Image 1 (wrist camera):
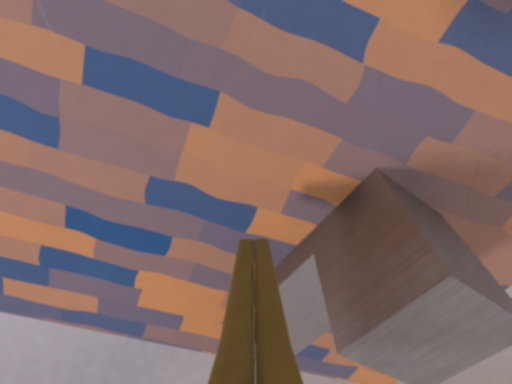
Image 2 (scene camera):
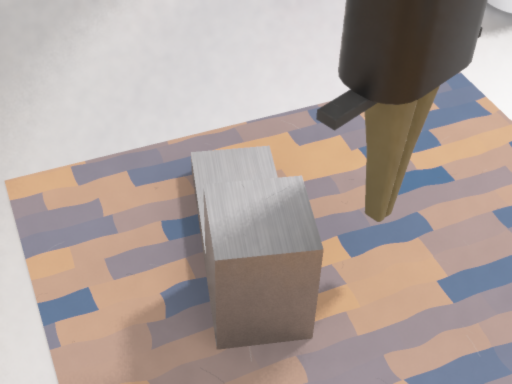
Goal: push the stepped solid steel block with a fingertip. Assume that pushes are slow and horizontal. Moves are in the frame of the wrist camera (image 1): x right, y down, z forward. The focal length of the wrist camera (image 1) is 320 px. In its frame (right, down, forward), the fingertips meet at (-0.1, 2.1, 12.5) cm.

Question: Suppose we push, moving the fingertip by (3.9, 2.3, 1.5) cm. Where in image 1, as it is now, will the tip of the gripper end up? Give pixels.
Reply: (343, 293)

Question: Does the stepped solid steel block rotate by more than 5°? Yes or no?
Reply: No
